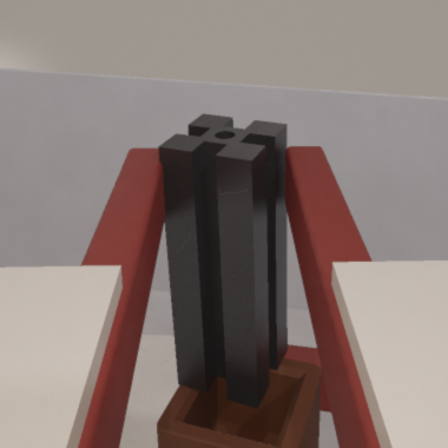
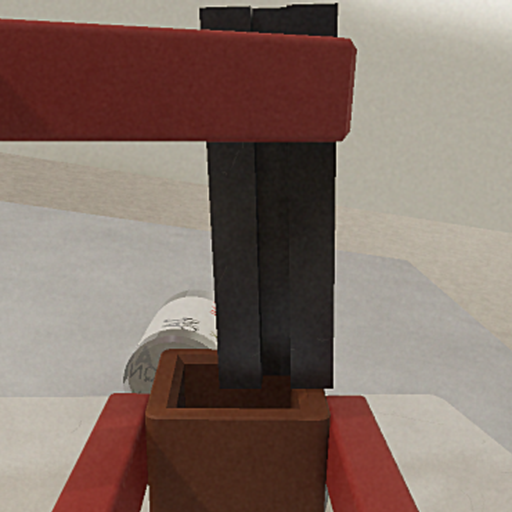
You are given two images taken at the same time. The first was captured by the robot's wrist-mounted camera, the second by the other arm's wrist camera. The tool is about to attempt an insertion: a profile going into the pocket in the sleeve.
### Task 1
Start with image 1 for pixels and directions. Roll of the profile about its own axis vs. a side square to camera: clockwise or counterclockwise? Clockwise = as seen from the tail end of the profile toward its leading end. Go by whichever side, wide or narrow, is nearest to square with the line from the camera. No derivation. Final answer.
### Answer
Clockwise

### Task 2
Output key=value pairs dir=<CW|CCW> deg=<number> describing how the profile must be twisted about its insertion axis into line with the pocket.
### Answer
dir=CCW deg=5

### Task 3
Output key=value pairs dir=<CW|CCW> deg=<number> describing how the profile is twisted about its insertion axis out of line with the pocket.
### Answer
dir=CW deg=5

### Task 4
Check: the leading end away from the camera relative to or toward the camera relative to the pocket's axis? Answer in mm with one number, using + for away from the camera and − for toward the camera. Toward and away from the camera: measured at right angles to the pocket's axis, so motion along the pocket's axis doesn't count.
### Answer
9

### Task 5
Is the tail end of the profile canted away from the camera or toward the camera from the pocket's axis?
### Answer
Toward

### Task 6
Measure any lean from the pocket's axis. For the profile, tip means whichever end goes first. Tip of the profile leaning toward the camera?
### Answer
No

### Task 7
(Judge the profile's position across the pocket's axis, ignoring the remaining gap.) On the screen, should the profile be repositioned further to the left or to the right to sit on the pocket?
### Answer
It should be repositioned further to the right.

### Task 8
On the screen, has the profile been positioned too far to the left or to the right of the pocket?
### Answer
It has been positioned too far to the left.

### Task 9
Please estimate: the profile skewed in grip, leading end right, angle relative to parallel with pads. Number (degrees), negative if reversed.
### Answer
2

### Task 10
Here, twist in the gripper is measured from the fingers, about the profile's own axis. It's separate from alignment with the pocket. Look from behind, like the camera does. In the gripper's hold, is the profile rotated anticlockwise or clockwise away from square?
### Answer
It's rotated clockwise by 25 degrees.

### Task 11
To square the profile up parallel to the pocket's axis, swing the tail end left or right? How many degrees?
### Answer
Right, 1°
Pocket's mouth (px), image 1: [243, 394]
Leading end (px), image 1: [234, 366]
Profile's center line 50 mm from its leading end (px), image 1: [226, 180]
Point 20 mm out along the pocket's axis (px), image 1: [242, 320]
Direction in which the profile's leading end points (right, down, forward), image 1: [0.03, 0.93, 0.37]
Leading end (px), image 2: [278, 366]
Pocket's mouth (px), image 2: [238, 379]
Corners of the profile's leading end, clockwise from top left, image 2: [230, 347], [329, 347], [333, 388], [219, 388]
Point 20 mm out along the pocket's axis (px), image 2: [239, 272]
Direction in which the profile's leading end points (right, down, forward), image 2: [0.03, 0.92, 0.39]
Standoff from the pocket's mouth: 1 mm
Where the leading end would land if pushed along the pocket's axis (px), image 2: [277, 369]
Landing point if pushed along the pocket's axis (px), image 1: [234, 369]
